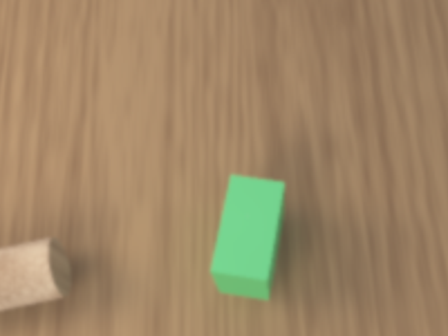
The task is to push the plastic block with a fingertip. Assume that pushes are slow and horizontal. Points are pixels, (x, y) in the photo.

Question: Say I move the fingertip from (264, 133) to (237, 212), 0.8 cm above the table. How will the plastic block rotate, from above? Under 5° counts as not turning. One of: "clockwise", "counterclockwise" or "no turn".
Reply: counterclockwise

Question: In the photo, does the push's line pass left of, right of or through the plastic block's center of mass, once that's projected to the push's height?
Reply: Left of it

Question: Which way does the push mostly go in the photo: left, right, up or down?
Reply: down
